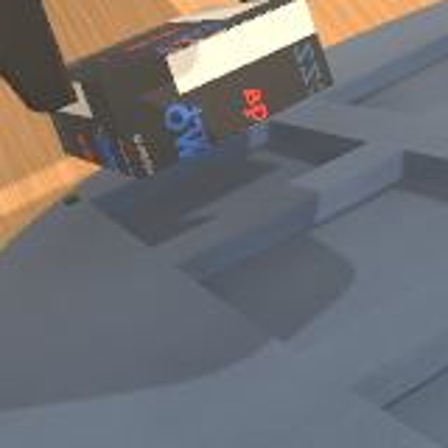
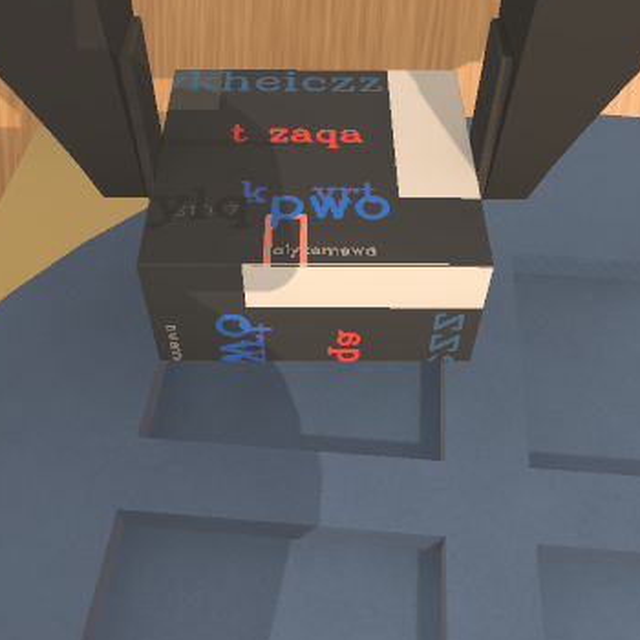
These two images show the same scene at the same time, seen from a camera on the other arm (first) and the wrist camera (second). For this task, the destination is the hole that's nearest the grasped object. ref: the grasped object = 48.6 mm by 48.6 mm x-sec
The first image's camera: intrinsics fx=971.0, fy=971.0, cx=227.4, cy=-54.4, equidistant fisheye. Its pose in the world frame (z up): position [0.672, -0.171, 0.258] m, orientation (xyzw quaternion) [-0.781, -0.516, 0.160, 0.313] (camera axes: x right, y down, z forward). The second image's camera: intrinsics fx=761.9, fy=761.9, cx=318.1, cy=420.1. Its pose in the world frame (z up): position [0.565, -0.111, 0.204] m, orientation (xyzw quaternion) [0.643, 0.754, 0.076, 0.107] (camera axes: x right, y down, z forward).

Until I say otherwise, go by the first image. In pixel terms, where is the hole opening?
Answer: (218,175)

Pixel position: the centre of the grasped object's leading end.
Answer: (192,122)

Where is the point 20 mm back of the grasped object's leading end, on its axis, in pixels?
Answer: (162,40)

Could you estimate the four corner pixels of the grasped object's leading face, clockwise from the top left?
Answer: (65,154), (232,79), (334,84), (138,179)

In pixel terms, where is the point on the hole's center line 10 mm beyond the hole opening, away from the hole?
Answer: (202,134)

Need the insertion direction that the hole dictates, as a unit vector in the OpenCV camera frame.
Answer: [0.33, 0.94, 0.06]

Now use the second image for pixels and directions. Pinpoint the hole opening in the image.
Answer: (305,333)

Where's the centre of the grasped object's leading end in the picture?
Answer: (315,255)

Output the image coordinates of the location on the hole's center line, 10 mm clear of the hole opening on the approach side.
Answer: (304,294)

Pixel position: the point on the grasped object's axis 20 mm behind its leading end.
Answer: (315,157)

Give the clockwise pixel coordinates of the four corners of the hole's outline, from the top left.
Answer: (193,232), (443,248), (445,461), (137,437)

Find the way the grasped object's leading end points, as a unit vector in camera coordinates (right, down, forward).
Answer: [-0.01, 0.58, 0.81]

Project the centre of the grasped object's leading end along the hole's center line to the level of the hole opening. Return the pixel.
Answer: (315,301)

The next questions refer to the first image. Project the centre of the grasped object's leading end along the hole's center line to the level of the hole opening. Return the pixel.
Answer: (209,168)

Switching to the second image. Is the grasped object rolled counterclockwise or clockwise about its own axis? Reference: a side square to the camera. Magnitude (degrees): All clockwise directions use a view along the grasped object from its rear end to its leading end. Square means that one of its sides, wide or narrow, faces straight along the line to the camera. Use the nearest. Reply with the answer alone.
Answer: 0.0 degrees

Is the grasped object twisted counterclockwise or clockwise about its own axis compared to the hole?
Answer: counterclockwise

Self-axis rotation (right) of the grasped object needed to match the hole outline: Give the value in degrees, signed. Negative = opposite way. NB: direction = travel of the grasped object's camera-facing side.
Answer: -5.1

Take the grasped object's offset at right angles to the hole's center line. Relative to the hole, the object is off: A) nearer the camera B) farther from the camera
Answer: B

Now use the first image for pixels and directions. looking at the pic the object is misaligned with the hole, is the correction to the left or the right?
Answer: to the right

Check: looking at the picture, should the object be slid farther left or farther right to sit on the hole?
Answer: Farther right
